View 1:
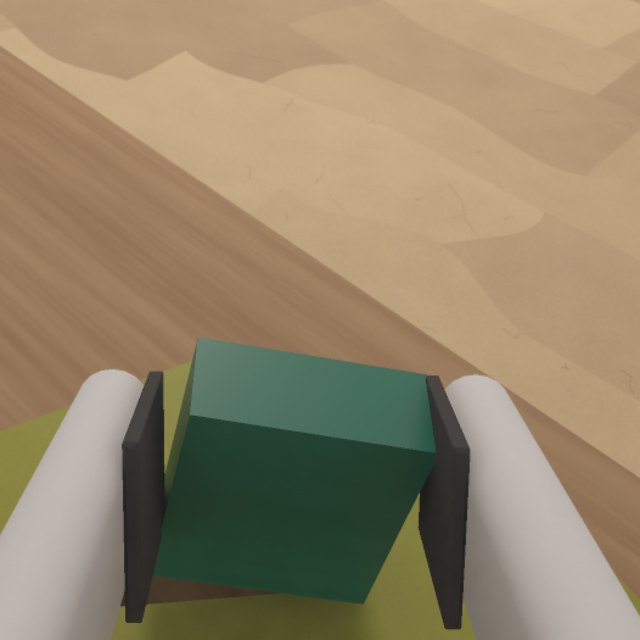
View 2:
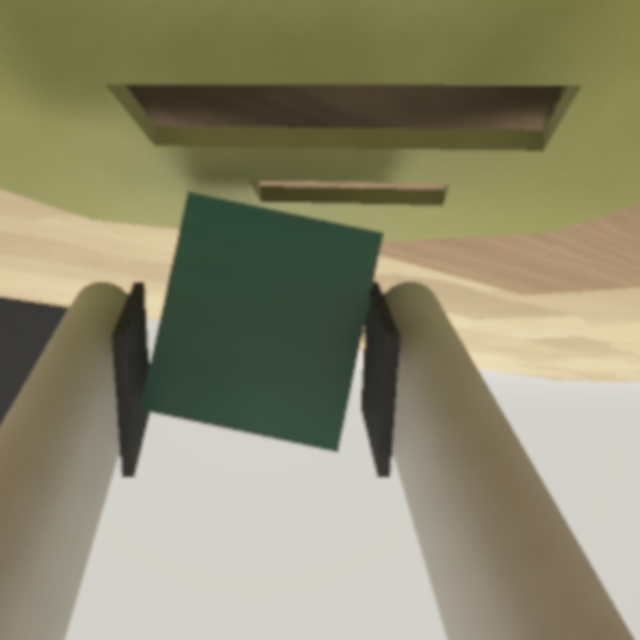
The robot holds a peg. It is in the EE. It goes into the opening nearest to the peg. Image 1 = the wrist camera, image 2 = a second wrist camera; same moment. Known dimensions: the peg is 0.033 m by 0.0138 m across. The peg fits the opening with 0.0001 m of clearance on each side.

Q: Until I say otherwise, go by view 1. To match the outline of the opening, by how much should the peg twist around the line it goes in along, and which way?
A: Anticlockwise, 8°.
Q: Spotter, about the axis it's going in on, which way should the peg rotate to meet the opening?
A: Counterclockwise
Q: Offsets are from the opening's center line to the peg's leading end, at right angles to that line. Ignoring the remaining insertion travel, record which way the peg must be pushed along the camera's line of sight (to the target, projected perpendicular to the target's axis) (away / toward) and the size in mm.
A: Away, 1.1 mm
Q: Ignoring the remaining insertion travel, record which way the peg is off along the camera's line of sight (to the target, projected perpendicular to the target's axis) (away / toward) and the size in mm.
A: Toward, 1.1 mm
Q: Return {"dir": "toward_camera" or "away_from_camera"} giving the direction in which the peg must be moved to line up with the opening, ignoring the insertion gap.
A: {"dir": "away_from_camera"}
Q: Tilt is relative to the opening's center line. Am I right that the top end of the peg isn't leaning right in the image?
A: No
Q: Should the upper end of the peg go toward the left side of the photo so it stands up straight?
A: Yes
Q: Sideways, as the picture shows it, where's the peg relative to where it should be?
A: Too far right
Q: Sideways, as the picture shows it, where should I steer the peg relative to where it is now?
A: Further left
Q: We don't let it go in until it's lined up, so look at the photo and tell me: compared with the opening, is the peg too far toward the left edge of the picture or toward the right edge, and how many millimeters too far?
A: Toward the right edge, 10.9 mm
